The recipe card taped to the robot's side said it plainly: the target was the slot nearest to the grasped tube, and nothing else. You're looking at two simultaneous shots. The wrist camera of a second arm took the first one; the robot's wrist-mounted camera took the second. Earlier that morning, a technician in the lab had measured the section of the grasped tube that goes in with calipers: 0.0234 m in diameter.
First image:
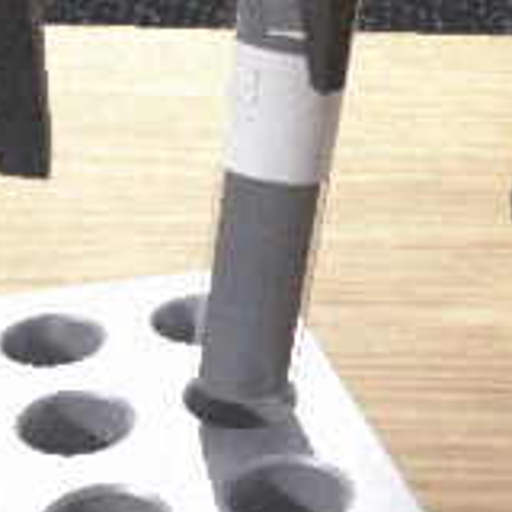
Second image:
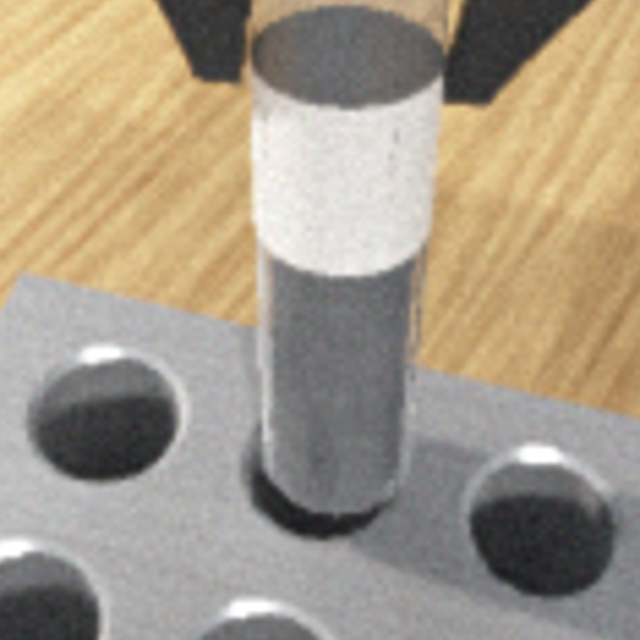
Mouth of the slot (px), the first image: [240, 396]
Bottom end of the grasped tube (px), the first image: [241, 384]
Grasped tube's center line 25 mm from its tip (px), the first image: [257, 278]
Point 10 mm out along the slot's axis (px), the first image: [240, 357]
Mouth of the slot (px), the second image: [322, 467]
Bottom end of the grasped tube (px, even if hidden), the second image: [337, 458]
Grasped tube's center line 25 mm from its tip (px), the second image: [340, 347]
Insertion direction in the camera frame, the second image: [-0.07, 0.63, 0.78]
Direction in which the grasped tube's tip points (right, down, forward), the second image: [-0.02, 0.76, 0.65]
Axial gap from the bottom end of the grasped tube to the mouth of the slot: 4.7 mm
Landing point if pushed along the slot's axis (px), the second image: [335, 472]
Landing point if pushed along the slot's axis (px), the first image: [242, 401]
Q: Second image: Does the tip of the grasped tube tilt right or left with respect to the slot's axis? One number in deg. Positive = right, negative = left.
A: 4
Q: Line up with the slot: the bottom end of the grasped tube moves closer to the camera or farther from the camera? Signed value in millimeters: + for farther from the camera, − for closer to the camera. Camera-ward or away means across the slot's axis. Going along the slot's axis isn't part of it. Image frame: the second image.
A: 0.6
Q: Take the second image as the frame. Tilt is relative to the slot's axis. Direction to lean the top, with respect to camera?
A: Toward the camera.
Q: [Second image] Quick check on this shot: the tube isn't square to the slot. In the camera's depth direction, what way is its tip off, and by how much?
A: Toward the camera, 10°
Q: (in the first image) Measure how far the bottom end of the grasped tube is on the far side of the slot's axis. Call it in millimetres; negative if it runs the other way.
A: -2.4
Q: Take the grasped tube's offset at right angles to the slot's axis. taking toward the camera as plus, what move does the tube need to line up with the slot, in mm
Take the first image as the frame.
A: -2.4 mm
